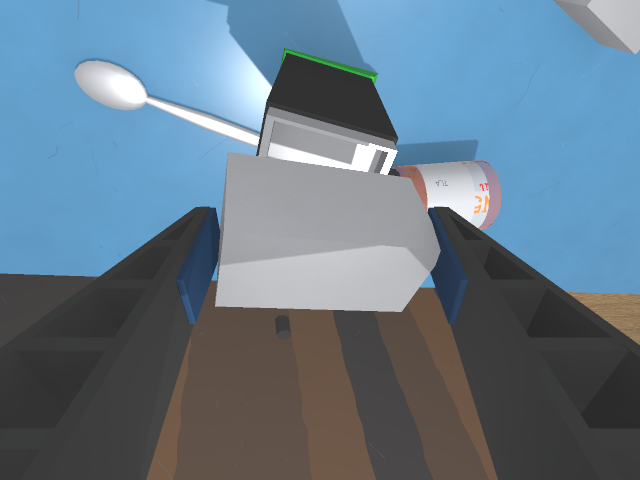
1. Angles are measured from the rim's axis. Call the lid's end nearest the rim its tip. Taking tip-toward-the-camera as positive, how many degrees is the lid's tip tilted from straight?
11 degrees
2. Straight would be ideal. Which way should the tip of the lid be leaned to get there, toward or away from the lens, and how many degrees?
Away from the lens, 11°
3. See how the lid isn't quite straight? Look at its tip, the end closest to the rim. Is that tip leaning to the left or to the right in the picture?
Left
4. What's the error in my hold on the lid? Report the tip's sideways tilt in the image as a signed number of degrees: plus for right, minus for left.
-8°
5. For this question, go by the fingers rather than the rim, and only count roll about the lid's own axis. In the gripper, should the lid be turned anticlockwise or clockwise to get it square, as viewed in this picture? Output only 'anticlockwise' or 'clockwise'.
anticlockwise
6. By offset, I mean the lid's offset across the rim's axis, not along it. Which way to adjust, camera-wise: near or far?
Far.
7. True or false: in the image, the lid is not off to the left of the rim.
False
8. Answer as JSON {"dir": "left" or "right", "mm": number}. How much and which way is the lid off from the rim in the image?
{"dir": "left", "mm": 4.1}
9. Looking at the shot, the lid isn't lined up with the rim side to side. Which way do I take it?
Right
